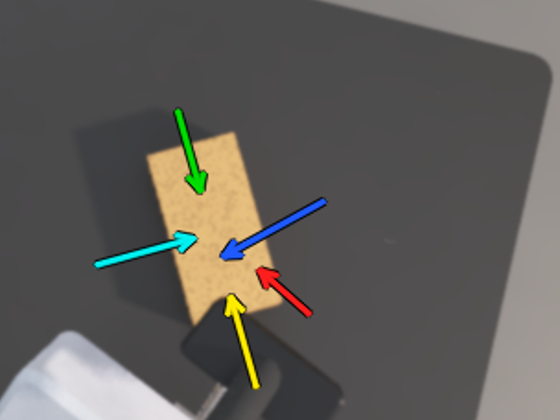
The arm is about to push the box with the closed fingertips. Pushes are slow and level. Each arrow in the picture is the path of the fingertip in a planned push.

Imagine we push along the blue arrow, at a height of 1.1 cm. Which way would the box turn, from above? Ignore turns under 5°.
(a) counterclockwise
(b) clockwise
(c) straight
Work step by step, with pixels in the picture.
The push goes from (323, 201) to (224, 255).
In the picture, it goes mostly left.
The center of mass is at (213, 231).
The push's line passes below the center of mass.
Pushing left, below the center of mass, turns it clockwise.
Answer: b
